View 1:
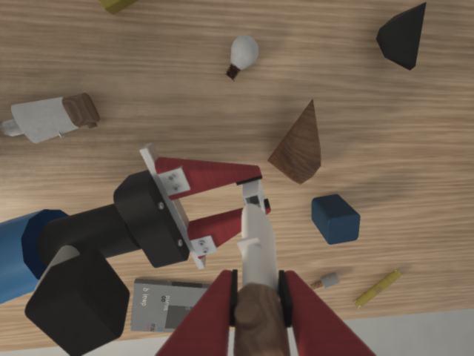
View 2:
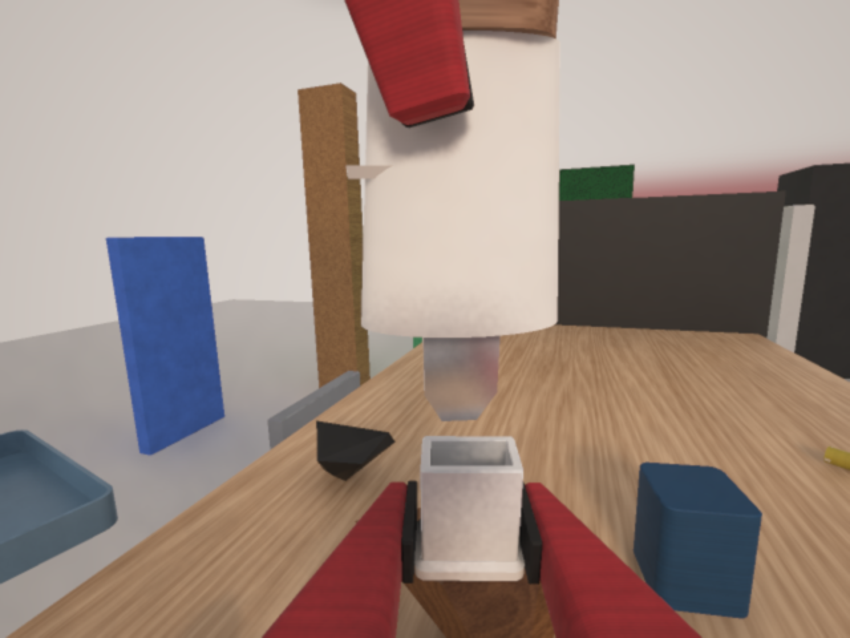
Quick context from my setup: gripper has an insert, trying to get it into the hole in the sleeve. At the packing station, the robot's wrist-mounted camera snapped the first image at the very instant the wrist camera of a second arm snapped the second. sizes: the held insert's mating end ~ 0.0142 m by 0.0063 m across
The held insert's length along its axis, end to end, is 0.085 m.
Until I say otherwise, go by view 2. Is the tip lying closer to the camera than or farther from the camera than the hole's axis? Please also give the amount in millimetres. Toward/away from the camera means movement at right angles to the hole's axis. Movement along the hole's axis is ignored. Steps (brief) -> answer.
View 2: tip at (458, 416), hole at (469, 452)
View 1: tip at (258, 208), hole at (254, 206)
Let g be the gap along the axis, d the offset away from view 2's camera, and s the offset to the right in view 2
s ≈ -2.5 mm
In view 2 it looks 6.9 mm out along the axis: 0.82 g + 0.58 d + 0.01 s = 6.9
In view 1 it looks 2.3 mm across the axis (right is positive): 1.0 d + 0.1 s = 2.3
Solving: g = 6.6 mm, d = 2.6 mm
So: Farther, 2.6 mm

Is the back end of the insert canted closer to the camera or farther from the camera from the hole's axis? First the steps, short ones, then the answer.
If it were straight, the insert would be seen about 59° from end-on
It's seen about 56° from end-on
Its back end leans 59 - 56 = 3° closer to the camera, so its tip points farther from the camera
So: Closer

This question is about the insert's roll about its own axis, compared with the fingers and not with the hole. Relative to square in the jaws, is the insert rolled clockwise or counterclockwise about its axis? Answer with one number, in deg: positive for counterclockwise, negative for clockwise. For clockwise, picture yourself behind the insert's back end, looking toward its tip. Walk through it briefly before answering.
Across its tip, its midline runs from (441, 416) to (475, 415)
Square in the fingers, that would run from (441, 413) to (475, 419)
So it's rolled about 20° counterclockwise
So: 20

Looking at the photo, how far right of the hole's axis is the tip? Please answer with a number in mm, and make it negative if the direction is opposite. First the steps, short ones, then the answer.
Tip at (458, 416), hole at (469, 452)
Gap along the axis ≈ 6.6 mm
Pushed straight in, it lands at (458, 444)
Its miss has a component of 12.1 px left
Scale that way ≈ 4.82 px/mm
Offset = 12.1 / 4.82 = 2.5 mm
So: -2.5
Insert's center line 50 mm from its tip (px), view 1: (260, 272)
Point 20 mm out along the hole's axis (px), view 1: (256, 225)
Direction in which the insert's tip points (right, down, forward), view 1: [0.04, -0.45, 0.89]
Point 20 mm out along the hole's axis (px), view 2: (472, 361)
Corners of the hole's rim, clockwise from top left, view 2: (430, 440), (506, 440), (512, 465), (430, 464)
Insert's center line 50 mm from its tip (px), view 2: (463, 157)
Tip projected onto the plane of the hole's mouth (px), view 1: (257, 202)
